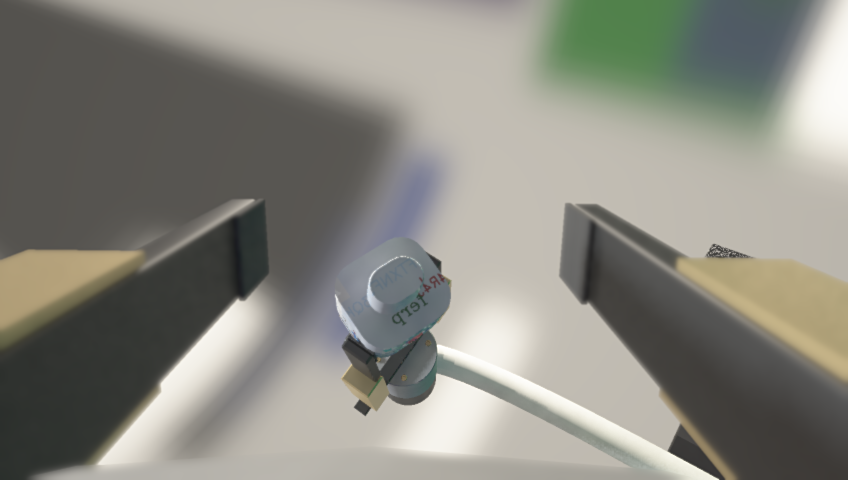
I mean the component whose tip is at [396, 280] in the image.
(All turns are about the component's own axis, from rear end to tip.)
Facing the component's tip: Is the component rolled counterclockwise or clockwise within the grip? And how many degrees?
clockwise, 20°

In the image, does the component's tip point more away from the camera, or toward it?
toward

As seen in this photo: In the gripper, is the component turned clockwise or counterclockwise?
clockwise

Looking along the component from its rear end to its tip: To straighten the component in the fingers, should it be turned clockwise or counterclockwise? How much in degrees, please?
clockwise, 20°
